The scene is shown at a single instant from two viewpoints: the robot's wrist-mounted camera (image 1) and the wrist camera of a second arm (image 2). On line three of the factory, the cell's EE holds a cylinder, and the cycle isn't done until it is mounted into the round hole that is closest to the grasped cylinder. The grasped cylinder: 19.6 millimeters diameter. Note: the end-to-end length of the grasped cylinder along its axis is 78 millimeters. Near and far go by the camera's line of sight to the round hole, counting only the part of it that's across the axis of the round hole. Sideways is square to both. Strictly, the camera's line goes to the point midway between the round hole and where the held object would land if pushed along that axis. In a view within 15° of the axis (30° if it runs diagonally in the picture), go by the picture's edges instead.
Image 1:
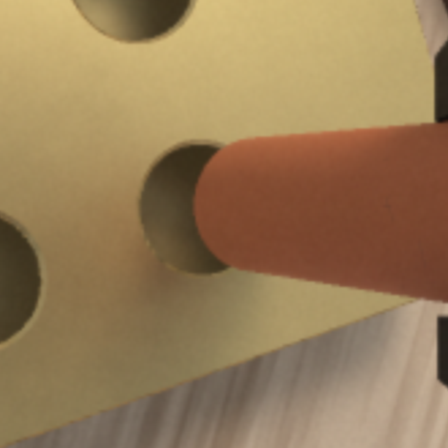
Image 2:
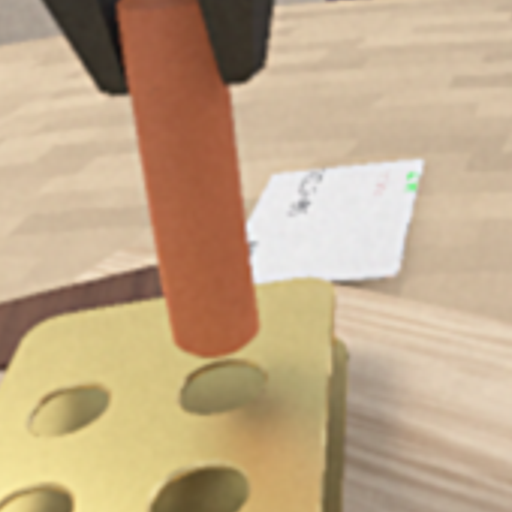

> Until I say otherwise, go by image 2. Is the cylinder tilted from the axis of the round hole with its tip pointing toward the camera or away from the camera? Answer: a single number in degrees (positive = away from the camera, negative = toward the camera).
2
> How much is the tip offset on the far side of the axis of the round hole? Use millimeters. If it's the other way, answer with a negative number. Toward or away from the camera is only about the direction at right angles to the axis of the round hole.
3.3
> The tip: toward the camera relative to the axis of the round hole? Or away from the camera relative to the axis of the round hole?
Away
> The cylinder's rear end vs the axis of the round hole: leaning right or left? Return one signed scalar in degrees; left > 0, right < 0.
-5
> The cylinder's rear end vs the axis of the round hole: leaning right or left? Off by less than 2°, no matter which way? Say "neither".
Right
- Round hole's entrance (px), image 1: (203, 209)
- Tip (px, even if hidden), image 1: (251, 204)
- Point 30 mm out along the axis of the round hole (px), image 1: (279, 191)
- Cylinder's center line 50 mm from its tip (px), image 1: (422, 211)
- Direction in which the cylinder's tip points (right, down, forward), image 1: [-0.34, -0.09, 0.94]
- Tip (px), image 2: (217, 338)
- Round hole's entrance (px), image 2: (220, 385)
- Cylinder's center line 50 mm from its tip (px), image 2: (184, 122)
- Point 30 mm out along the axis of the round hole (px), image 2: (186, 266)
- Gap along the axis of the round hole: 9.8 mm
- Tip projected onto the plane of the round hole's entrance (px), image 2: (228, 375)
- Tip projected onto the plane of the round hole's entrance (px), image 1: (227, 210)
